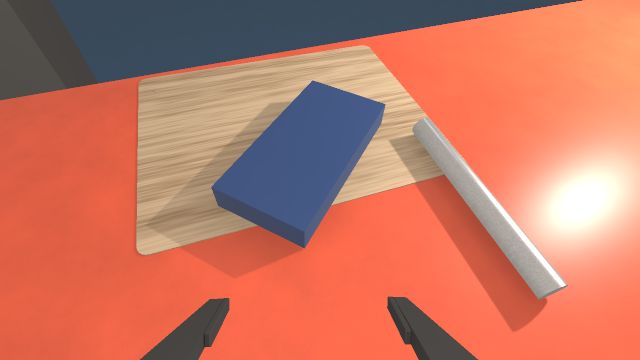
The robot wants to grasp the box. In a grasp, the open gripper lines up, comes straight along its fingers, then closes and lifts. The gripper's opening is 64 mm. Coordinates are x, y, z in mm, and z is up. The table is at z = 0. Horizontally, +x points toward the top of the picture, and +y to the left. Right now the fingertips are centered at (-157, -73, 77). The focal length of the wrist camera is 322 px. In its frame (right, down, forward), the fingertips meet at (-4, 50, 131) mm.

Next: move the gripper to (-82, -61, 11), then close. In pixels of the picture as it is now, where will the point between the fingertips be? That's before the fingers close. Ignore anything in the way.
(295, 226)

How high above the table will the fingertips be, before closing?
11 mm

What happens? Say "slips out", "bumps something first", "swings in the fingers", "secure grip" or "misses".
slips out

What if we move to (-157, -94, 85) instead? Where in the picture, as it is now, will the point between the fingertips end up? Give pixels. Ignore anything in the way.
(363, 296)
